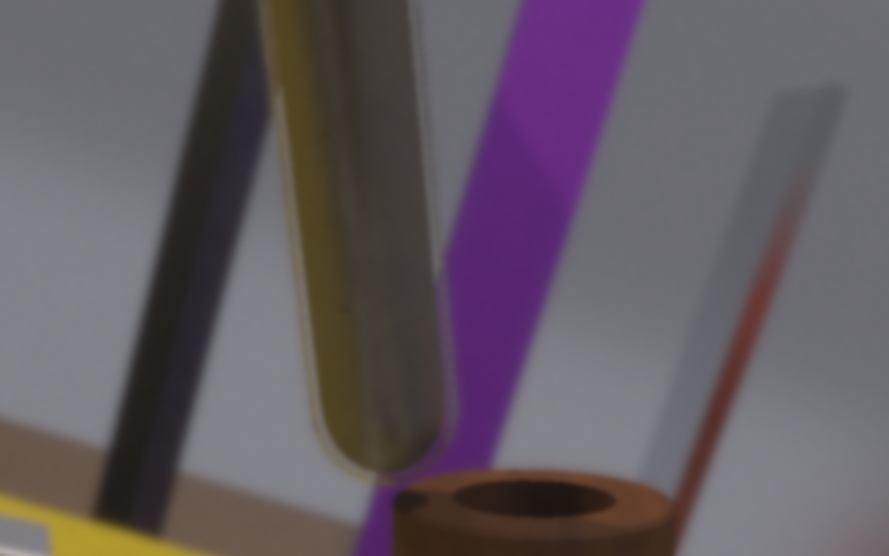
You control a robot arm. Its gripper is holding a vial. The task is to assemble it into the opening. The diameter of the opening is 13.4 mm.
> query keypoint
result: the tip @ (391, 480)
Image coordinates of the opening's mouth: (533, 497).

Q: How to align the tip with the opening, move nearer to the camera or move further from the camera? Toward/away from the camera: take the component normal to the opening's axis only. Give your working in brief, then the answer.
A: Tip at (391, 480), opening at (533, 497)
Gap along the axis ≈ 1.6 mm
Pushed straight in, it lands at (391, 500)
Its miss has a component of 4.8 px nearer to the camera
Scale that way ≈ 2.91 px/mm
Offset = 4.8 / 2.91 = 1.6 mm
=> Further
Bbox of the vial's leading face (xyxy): [377, 477, 405, 484]
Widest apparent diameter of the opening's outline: 165 px
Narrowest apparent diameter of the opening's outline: 38 px
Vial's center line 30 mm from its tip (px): (348, 79)
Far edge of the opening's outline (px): (530, 479)
